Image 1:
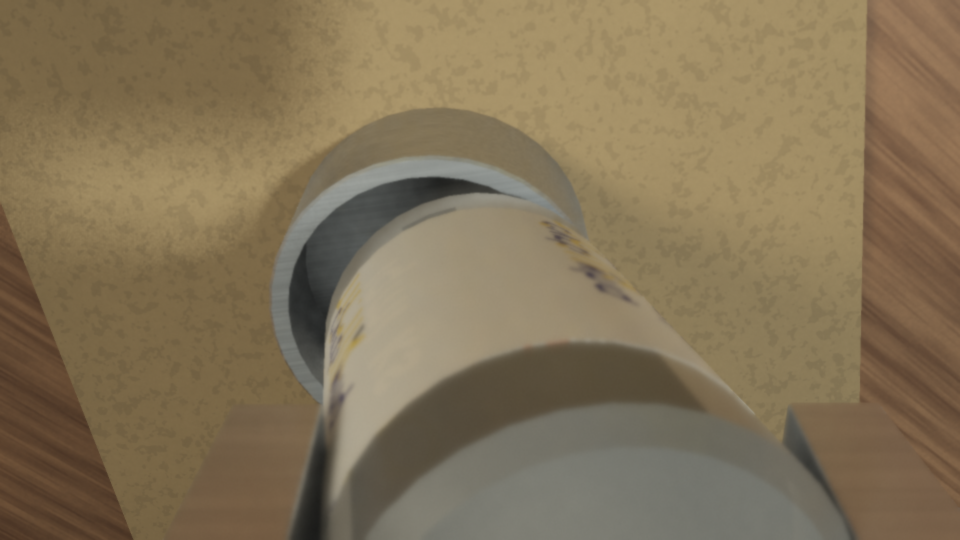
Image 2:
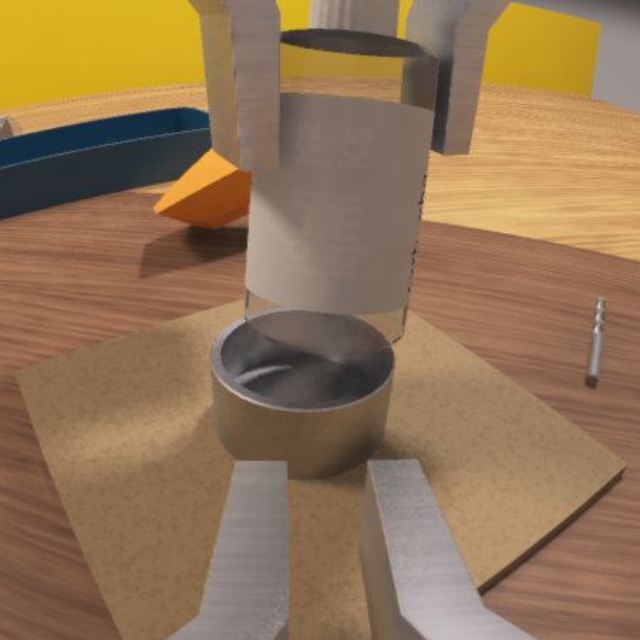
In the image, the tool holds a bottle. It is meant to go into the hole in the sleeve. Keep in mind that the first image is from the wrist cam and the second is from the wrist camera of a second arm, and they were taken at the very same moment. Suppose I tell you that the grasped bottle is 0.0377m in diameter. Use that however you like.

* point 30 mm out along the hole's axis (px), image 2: (306, 232)
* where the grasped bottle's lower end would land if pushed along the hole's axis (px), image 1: (474, 314)
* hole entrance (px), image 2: (302, 350)
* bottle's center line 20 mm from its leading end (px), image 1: (498, 397)
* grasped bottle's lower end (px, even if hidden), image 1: (473, 333)
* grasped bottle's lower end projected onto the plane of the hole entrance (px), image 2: (322, 346)
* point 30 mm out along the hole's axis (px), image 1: (423, 449)

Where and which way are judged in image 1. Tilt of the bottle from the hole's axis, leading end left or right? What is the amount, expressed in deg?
left, 8°

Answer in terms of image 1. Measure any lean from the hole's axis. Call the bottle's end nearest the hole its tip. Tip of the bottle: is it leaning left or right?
Left.
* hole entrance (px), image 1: (434, 313)

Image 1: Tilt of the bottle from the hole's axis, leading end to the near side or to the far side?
far side
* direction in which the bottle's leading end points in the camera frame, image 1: [-0.14, -0.29, 0.95]
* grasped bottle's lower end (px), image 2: (323, 327)

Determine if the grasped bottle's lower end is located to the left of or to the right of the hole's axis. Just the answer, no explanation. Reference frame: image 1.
right

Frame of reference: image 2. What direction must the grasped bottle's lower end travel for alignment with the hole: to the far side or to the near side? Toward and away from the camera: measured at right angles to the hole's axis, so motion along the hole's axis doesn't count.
near side

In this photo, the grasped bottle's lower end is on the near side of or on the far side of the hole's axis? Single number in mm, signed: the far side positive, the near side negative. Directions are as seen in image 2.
2.4
